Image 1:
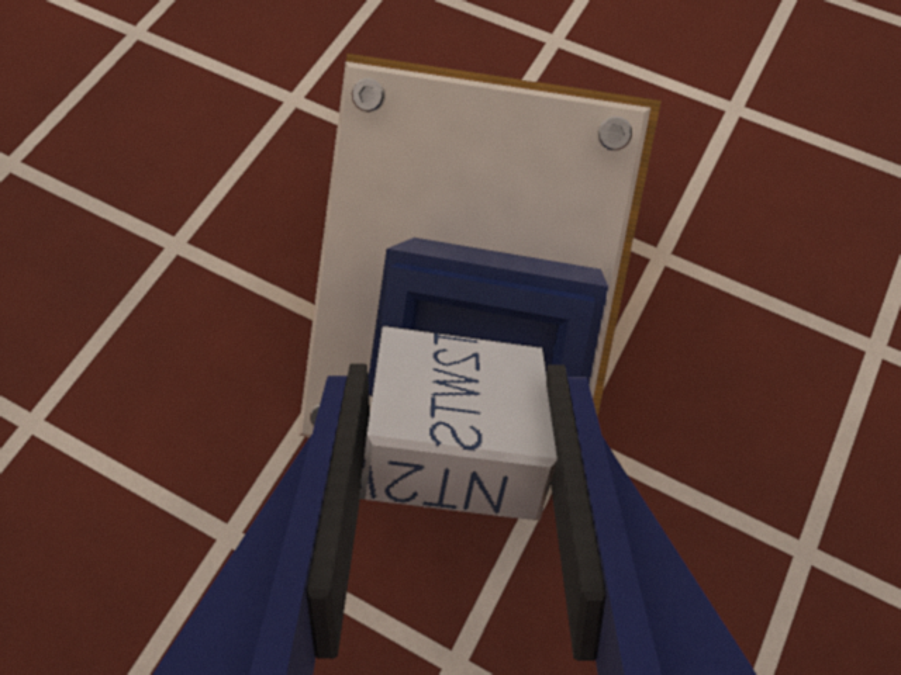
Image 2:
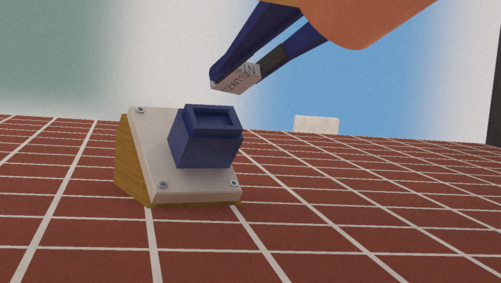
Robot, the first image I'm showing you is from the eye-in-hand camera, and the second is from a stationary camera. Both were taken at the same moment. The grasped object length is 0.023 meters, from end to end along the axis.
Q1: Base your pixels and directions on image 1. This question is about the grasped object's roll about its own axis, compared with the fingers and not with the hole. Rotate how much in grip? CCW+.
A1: +9°

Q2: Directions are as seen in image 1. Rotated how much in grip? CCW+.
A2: -9°

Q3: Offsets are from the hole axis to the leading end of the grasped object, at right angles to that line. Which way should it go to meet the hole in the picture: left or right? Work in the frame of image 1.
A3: Right

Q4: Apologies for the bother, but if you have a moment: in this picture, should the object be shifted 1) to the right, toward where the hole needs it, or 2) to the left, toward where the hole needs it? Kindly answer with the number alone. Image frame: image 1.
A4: 1

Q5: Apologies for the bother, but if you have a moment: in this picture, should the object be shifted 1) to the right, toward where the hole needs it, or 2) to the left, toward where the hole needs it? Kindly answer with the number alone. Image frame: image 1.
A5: 1

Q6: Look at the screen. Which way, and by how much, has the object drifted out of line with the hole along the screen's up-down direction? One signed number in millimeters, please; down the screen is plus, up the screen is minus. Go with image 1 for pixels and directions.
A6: -2.6 mm

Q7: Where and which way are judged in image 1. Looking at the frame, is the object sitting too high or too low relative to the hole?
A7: Too high

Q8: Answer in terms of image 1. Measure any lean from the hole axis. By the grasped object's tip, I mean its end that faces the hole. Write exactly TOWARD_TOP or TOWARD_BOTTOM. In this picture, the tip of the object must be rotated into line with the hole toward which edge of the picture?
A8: TOWARD_BOTTOM

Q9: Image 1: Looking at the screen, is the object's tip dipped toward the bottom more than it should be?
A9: No

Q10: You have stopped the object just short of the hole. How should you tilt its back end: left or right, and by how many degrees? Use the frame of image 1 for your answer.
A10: Left, 6°

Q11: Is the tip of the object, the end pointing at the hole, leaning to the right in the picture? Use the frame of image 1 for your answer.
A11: No
